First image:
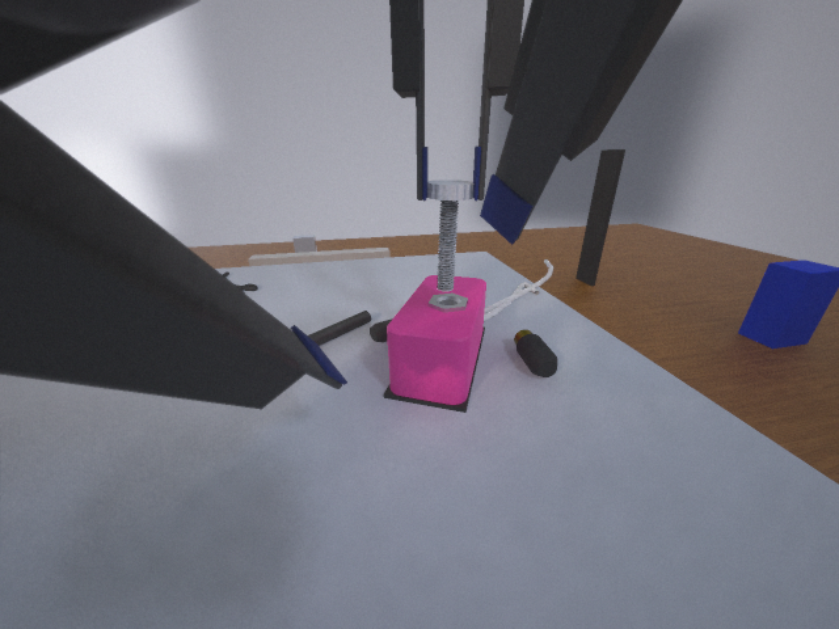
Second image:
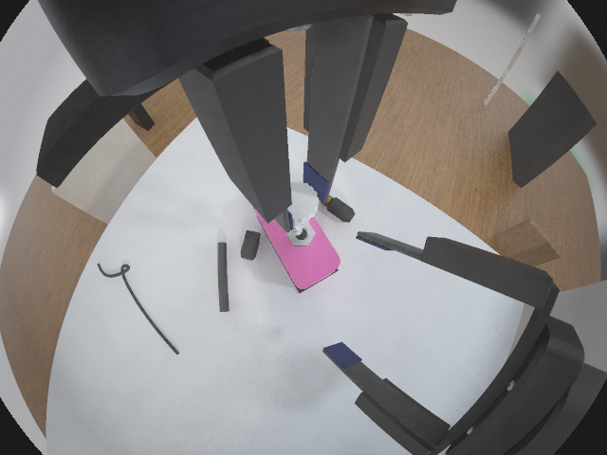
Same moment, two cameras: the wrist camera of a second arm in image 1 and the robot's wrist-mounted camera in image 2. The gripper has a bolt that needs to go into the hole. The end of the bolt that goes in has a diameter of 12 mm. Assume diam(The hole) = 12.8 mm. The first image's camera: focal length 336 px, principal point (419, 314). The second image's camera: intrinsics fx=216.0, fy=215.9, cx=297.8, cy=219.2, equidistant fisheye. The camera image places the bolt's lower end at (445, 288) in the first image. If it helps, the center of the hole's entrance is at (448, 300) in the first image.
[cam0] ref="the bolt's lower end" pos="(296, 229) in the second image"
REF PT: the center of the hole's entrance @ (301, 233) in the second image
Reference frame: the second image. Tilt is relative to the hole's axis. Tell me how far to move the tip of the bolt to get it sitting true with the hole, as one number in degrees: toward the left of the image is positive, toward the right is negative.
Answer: -2°

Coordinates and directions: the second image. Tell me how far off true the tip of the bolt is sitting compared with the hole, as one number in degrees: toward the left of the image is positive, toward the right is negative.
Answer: 2°

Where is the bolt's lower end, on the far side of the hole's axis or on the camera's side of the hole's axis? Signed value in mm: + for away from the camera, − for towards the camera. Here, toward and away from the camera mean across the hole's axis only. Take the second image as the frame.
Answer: 1.5

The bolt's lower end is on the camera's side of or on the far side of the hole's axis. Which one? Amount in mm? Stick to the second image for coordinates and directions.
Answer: far side, 1.5 mm

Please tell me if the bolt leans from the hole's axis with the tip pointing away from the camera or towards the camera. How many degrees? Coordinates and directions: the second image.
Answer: away, 1°

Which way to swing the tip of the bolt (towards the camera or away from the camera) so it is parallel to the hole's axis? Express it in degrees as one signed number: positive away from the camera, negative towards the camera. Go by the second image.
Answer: -1
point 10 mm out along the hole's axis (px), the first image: (448, 287)
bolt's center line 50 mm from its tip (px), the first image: (448, 215)
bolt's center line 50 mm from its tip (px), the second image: (297, 210)
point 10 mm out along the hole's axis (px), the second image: (301, 230)
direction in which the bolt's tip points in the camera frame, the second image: [-0.02, 0.34, 0.94]
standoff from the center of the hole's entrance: 7.5 mm
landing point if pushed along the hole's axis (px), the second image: (296, 232)
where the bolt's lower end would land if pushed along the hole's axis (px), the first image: (444, 298)

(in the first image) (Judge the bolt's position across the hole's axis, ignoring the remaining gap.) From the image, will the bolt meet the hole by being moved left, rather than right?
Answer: No

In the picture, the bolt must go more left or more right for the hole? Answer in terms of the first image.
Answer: More right
